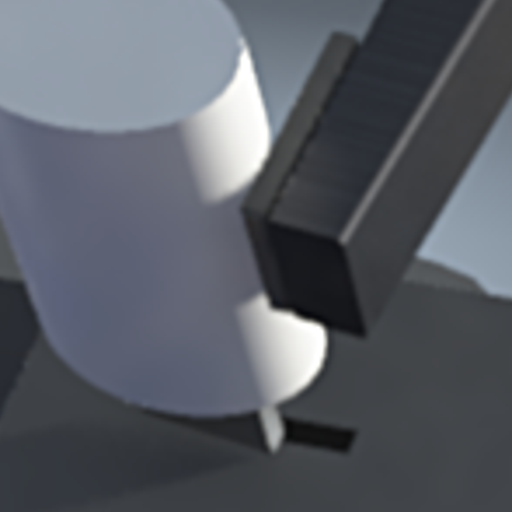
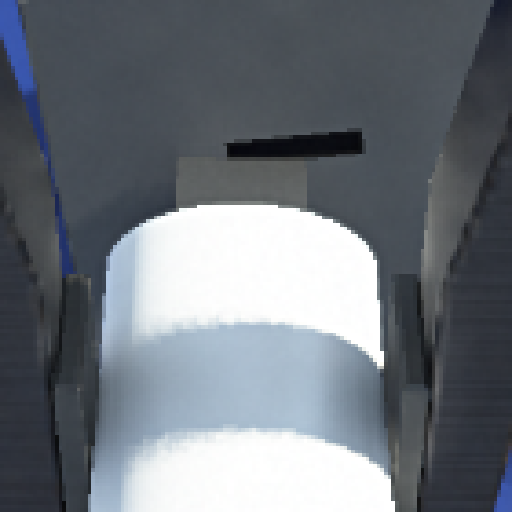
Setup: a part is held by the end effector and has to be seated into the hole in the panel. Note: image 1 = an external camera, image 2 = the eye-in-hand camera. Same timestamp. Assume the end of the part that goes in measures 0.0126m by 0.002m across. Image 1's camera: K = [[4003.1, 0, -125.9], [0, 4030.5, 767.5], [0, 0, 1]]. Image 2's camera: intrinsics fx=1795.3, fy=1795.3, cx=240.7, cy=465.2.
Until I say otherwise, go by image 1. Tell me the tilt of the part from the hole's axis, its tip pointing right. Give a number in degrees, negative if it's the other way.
4
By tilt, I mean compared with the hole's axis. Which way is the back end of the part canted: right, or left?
It's canted left.
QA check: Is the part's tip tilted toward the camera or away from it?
The tip is tilted 7° away from the camera.
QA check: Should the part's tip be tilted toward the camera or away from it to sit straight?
The tip should be tilted 7° toward the camera.
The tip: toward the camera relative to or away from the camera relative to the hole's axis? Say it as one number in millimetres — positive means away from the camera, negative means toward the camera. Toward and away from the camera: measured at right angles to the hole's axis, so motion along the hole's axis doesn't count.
1.4
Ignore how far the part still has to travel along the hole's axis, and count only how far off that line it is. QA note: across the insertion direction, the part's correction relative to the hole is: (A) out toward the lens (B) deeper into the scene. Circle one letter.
A
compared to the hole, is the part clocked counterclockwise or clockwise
clockwise
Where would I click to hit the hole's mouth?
x=278, y=428
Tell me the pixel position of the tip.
x=212, y=425
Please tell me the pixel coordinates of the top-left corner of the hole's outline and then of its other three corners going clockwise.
x=209, y=402, x=358, y=430, x=348, y=454, x=198, y=426
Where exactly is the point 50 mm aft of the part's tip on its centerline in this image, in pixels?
x=95, y=65
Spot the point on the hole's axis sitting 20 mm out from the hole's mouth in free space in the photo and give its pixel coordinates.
x=250, y=267
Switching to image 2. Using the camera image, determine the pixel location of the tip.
x=241, y=166
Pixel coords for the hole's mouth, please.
x=294, y=148
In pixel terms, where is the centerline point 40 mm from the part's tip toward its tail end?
x=241, y=469
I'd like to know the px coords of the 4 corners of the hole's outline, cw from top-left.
x=225, y=142, x=362, y=129, x=364, y=153, x=228, y=166
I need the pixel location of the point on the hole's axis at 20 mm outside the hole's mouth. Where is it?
x=296, y=261
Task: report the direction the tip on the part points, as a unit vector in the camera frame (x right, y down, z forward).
[0.00, -0.75, 0.66]
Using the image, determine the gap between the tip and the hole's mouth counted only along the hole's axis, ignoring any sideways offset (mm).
0.4 mm
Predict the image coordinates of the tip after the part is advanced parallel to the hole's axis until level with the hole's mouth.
x=241, y=164
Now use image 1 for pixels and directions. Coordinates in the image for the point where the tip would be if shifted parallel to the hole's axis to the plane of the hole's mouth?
x=213, y=428
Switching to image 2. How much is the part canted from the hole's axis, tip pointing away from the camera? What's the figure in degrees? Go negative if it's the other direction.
-8
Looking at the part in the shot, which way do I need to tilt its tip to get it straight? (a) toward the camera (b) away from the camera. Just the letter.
b
